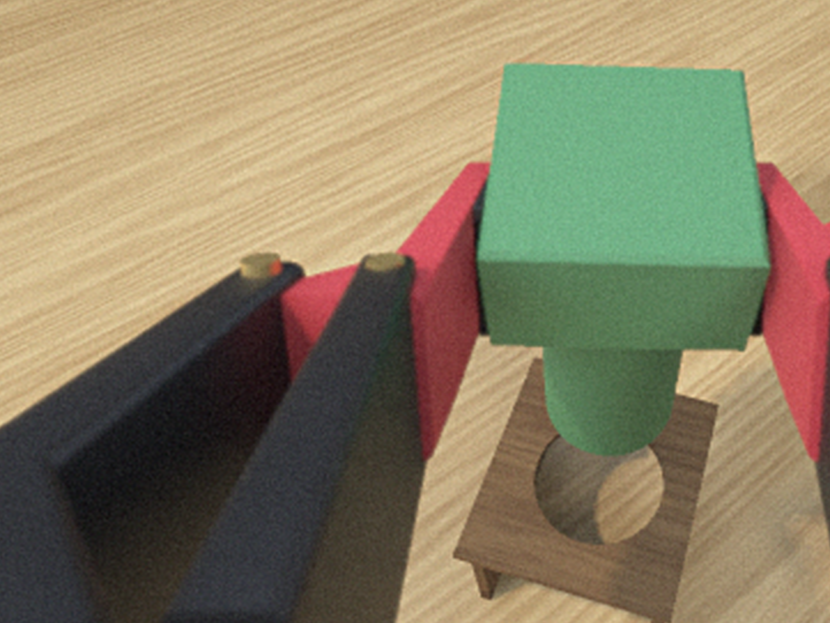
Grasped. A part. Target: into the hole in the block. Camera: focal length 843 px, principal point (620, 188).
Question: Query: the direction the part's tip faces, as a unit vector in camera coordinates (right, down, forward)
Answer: [-0.04, 0.64, 0.76]
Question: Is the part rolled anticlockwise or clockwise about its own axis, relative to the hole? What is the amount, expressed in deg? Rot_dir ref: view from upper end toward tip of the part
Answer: Anticlockwise, 16 deg
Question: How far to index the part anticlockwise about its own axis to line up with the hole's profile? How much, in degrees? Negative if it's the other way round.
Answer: -16
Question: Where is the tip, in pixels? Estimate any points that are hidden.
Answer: (609, 396)
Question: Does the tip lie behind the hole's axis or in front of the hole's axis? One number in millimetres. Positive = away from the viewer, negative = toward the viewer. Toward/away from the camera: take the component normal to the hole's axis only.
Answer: 4
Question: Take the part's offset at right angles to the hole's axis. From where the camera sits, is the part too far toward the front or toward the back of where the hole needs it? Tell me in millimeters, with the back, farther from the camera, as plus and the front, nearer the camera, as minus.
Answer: +4 mm
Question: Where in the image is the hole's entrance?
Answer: (599, 478)
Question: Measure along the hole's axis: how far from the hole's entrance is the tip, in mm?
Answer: 36 mm
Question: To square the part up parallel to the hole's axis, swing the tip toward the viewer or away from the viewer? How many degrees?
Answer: Toward, 4 deg
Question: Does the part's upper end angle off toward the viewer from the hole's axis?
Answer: Yes
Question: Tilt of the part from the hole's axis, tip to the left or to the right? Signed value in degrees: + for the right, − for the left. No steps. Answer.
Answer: -1
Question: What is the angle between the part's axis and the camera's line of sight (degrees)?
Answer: 26 deg
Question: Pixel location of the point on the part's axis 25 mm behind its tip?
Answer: (612, 343)
